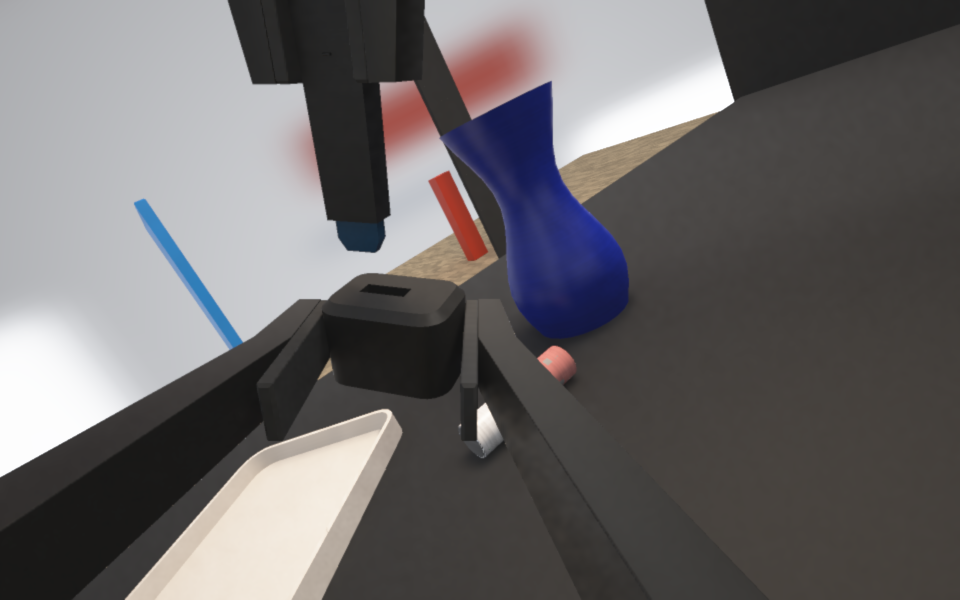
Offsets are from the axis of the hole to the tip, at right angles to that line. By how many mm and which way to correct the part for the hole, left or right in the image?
3 mm right
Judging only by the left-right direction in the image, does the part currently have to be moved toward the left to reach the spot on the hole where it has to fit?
No
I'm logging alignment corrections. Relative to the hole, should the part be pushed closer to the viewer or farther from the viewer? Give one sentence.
It should be pushed closer to the viewer.
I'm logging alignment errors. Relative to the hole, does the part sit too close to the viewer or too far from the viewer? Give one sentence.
It sits too far from the viewer.
